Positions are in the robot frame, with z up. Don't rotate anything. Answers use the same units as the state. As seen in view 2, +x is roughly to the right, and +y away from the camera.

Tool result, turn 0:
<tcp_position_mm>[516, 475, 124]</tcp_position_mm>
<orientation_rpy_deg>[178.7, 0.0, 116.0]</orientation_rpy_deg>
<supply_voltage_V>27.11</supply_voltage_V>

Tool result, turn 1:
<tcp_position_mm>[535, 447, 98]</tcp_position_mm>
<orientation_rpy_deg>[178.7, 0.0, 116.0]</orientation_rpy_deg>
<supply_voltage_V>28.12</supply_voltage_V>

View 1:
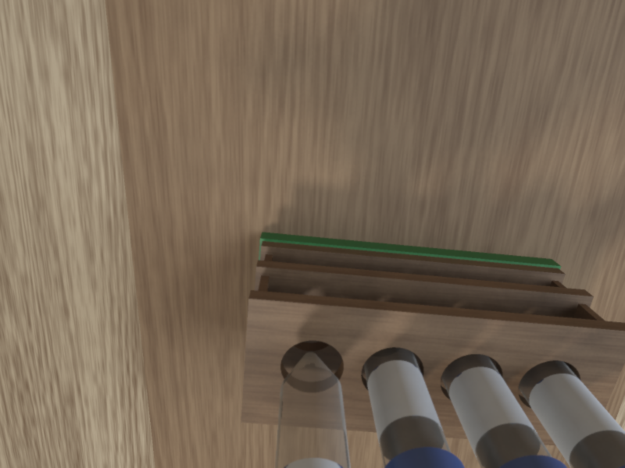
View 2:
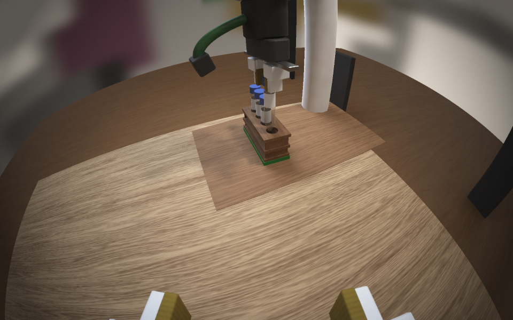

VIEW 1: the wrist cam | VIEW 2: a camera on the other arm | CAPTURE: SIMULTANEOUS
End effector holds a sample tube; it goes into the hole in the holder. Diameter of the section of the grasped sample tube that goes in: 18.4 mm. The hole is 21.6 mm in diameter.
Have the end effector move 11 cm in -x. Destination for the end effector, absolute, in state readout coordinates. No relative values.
[425, 447, 98]
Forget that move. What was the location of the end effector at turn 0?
[516, 475, 124]
